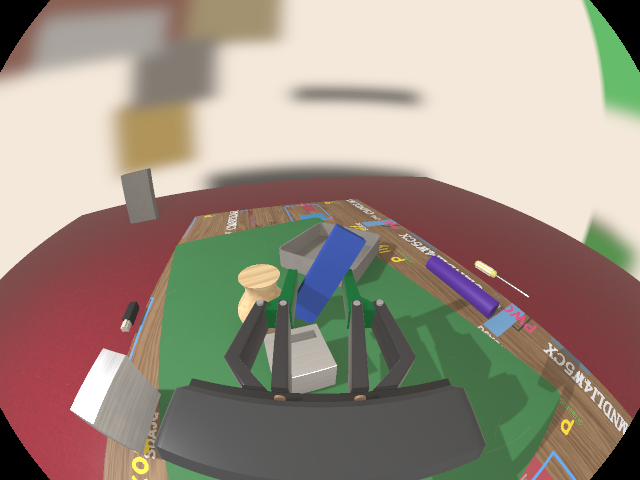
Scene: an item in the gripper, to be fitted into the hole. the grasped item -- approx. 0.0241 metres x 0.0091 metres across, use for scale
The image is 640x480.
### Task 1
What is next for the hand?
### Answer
Tilt the item's tail end 29° left and 5° towards the camera, pivoting on its tip. Turn it 19° counterclockwise, as seen from its tail end. Move the item 0.8 mm right and 0.5 mm towards the camera. Then slide it straight in.

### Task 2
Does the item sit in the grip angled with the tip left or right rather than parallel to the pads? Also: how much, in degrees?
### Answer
left, 28°

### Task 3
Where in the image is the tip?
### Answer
(299, 315)

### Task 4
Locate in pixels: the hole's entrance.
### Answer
(302, 336)

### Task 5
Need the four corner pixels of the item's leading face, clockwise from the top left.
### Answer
(287, 307), (312, 317), (312, 324), (286, 313)

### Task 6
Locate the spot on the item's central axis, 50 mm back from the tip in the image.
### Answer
(329, 269)

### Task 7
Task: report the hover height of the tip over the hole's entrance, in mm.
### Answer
27.2 mm

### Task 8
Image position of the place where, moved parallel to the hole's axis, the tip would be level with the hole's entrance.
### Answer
(301, 336)

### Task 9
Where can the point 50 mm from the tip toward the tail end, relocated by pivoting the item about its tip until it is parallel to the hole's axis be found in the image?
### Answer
(296, 266)
